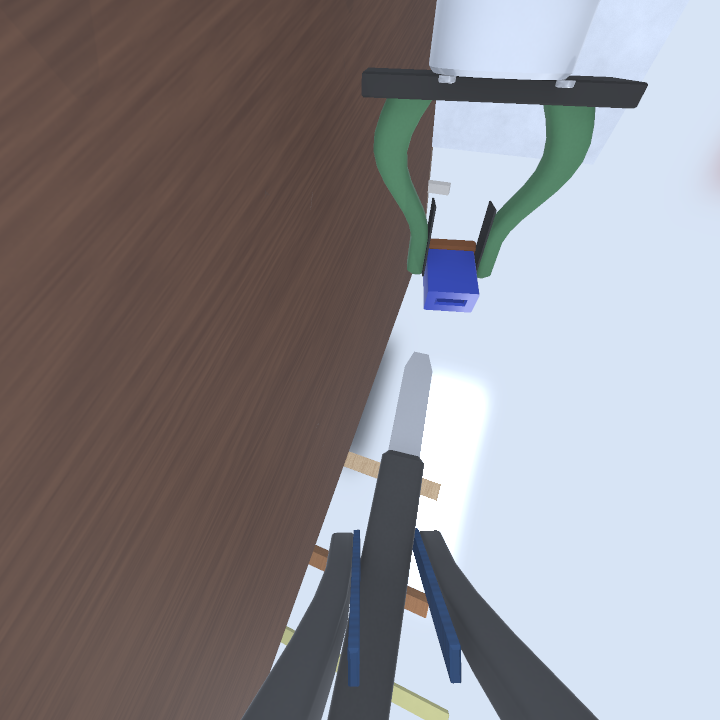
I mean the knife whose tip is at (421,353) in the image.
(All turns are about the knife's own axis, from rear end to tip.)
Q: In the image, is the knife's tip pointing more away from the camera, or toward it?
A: away
